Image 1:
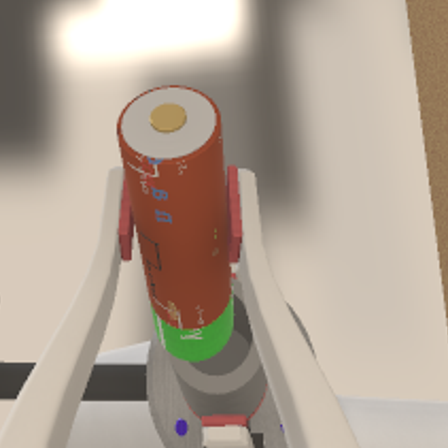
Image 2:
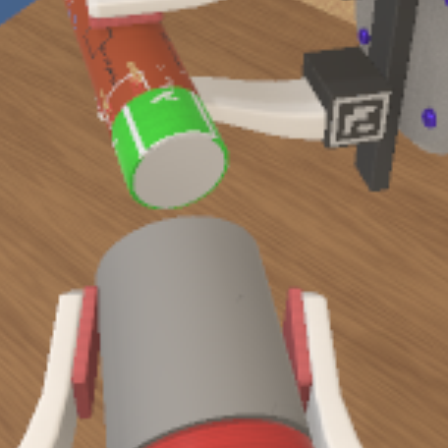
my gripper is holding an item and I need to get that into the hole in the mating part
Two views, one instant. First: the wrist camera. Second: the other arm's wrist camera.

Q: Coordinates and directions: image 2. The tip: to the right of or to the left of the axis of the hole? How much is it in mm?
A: right, 3 mm
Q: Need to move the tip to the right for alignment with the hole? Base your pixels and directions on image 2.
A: no
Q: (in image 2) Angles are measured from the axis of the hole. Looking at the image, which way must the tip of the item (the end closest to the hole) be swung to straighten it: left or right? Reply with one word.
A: left
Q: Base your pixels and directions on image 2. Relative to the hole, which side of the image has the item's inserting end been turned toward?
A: Right
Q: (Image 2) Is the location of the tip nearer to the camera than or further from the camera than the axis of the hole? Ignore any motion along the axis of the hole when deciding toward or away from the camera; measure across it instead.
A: nearer
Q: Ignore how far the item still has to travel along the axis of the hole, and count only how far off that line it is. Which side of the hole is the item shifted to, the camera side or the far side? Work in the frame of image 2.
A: The camera side, 4 mm.
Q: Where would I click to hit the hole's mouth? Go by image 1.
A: (215, 329)
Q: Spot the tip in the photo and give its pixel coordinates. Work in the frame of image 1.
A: (194, 316)
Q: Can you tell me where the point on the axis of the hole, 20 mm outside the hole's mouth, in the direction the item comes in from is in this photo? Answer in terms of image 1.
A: (209, 301)
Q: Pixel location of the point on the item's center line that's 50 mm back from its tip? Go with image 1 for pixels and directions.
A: (177, 188)
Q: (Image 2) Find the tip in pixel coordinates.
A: (180, 173)
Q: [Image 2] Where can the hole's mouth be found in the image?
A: (179, 270)
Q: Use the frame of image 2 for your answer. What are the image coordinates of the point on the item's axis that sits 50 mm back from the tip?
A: (119, 32)
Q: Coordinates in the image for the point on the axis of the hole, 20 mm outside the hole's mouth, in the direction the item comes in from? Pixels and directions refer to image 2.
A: (164, 185)
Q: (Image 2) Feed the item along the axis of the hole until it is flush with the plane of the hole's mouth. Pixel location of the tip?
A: (195, 253)
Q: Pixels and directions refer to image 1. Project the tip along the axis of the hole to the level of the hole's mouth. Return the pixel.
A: (200, 341)
